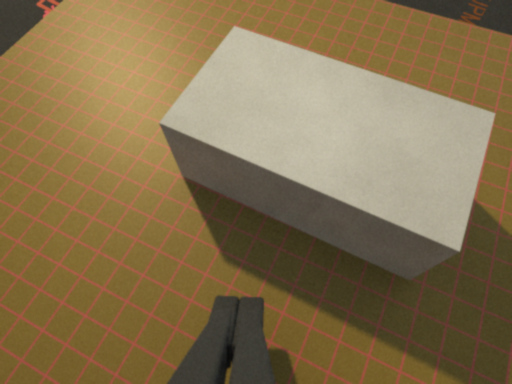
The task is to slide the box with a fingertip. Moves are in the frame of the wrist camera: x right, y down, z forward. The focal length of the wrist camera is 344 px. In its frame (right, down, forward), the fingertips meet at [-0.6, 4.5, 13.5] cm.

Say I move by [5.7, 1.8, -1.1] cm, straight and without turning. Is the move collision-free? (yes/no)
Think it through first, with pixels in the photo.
Path of the gripper's tip: [239, 306] to [397, 367]
Height above the table: 1.4 cm to 1.5 cm
Nothing is in the way.
Answer: yes
